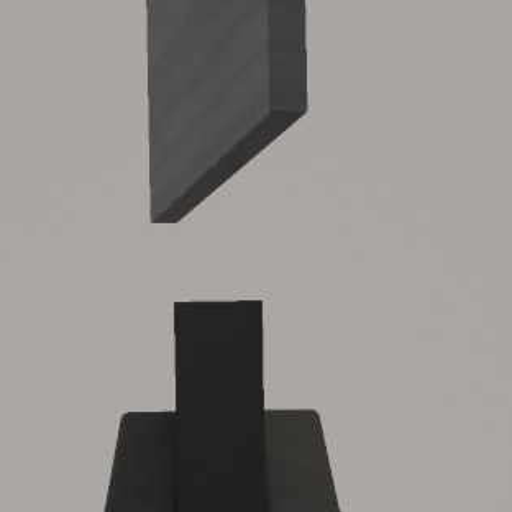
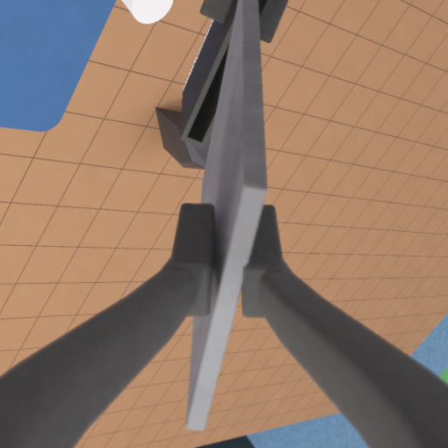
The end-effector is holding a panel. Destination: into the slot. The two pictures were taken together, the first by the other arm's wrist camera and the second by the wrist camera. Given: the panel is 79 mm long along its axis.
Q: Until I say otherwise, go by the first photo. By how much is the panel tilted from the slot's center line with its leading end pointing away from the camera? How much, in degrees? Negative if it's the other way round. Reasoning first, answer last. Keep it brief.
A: Leading end at (215, 178)
10 mm back along its center line: (213, 78)
If it were straight, that would be at (213, 76)
The difference has a component of 1.8 px further from the camera
At about 1.6 px/mm, that's 1.8 / 1.6 = 1.1 mm
Its tail end leans asin(1.1 / 10) = 6° that way, so its leading end points nearer to the camera
=> -6
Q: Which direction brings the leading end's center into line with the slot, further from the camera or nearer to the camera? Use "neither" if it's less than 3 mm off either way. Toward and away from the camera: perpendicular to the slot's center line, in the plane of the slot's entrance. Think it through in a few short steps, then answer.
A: The first photo: leading end at (215, 178), slot at (218, 303)
The second photo: leading end at (227, 90), slot at (236, 46)
Let g be the gap along the axis, d the offset away from the first photo's camera, and s the offset to the right in the first photo
s ≈ -0.1 mm
In the first photo it looks 12.5 mm out along the axis: 1.0 g - 0.01 d = 12.5
In the second photo it looks 9.6 mm out along the axis: 0.32 g + 0.81 d - 0.49 s = 9.6
Solving: g = 12.6 mm, d = 6.8 mm
=> Nearer
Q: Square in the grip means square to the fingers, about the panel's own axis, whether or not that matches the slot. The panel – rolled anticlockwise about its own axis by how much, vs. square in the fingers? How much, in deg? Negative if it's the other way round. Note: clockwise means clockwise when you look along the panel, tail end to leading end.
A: -10
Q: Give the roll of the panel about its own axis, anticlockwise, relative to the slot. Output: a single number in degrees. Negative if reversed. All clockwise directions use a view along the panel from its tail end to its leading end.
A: +13
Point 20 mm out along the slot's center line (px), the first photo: (214, 92)
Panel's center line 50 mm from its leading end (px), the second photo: (224, 217)
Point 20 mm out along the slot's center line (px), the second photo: (240, 75)
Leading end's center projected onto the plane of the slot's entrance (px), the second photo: (225, 71)
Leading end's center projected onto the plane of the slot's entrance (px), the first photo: (217, 304)
